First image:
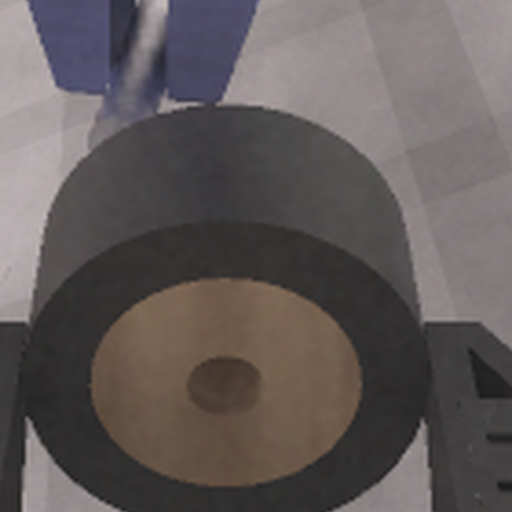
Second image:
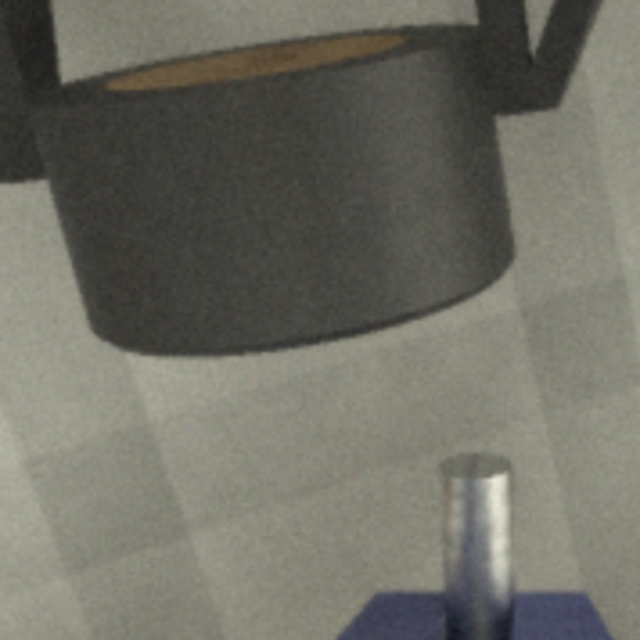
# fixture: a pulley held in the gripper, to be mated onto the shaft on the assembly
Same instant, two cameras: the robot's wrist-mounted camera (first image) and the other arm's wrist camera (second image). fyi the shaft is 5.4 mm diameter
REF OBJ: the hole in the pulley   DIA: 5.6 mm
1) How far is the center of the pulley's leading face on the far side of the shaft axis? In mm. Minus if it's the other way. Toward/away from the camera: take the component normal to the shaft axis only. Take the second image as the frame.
3
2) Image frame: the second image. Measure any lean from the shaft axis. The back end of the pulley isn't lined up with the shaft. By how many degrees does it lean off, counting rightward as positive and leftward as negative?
-7°
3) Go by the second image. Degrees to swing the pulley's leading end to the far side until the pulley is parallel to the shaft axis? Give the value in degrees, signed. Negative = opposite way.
1
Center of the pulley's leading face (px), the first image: (224, 252)
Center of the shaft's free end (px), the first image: (117, 144)
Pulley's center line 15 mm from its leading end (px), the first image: (225, 381)
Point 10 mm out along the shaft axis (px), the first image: (94, 211)
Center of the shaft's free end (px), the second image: (474, 465)
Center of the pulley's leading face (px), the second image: (308, 294)
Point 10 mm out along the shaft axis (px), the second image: (468, 331)
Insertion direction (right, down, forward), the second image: [0.00, 0.90, 0.45]
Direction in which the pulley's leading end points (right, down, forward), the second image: [0.13, 0.89, 0.44]
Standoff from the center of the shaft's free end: 12 mm
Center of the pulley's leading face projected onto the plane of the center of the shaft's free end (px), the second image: (323, 459)
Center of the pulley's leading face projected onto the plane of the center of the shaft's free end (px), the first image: (242, 166)
